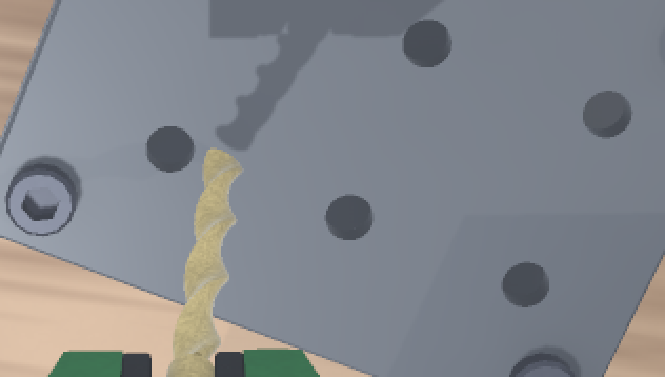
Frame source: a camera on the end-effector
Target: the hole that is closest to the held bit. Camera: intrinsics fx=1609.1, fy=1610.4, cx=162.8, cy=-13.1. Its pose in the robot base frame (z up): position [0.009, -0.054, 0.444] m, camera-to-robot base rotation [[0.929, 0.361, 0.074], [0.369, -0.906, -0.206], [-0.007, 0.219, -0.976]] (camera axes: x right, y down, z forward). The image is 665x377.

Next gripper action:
Swing the held bit's rear end 6° to the right and 9° toward the viewer, pivoting on its leading end. Shift the held bit 5.1 mm to the left. Then slide it straight in.

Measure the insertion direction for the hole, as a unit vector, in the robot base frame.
[0.00, 0.00, -1.00]

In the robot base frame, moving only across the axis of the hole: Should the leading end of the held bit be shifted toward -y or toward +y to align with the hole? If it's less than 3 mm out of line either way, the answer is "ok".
ok

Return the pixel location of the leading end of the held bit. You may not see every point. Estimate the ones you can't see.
[224, 160]

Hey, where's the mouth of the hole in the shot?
[170, 149]

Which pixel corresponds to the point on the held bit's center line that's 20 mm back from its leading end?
[207, 274]

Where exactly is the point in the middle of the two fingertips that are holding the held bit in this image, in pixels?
[183, 375]

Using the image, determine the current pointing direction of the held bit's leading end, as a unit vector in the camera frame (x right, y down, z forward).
[0.11, -0.37, 0.92]

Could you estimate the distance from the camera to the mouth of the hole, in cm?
15.3 cm

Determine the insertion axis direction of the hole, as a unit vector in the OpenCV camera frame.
[0.01, -0.22, 0.98]

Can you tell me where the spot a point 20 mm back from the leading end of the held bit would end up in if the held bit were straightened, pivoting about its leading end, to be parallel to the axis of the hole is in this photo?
[231, 240]

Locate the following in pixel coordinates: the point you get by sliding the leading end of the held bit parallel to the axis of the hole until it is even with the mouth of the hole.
[223, 151]
